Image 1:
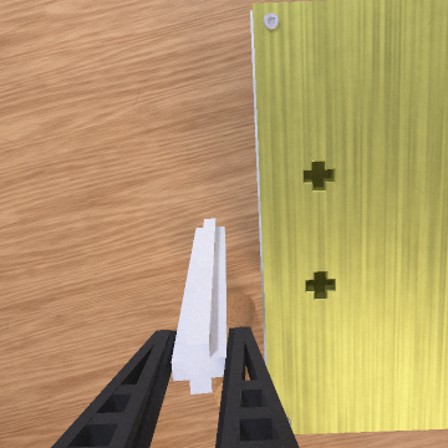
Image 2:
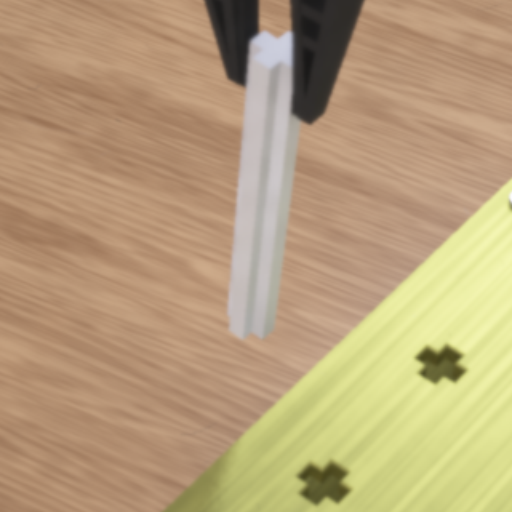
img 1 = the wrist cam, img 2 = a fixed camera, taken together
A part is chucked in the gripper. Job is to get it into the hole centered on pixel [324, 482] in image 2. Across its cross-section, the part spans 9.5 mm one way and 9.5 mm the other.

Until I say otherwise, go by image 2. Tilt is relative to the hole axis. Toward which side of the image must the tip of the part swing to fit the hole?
Right

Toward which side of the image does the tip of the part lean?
Left

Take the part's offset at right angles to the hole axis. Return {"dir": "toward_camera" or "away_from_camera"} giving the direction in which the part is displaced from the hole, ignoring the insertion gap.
{"dir": "away_from_camera"}

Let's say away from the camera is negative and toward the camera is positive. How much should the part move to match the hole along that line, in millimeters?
+39 mm

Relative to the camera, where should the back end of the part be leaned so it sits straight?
Away from the camera

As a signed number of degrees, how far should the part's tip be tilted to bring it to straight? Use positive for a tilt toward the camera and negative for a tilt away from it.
+2°

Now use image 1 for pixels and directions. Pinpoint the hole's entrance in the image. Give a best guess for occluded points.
(320, 286)

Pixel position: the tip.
(210, 232)

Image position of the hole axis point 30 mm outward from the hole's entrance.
(335, 339)

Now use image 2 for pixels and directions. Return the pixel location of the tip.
(250, 322)

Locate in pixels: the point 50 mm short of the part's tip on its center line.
(270, 138)

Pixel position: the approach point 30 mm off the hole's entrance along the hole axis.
(329, 382)

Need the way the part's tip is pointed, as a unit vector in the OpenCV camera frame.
[-0.13, 0.51, 0.85]

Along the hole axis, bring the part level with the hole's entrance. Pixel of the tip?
(250, 327)

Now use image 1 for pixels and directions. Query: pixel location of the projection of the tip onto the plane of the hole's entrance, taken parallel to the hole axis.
(211, 230)
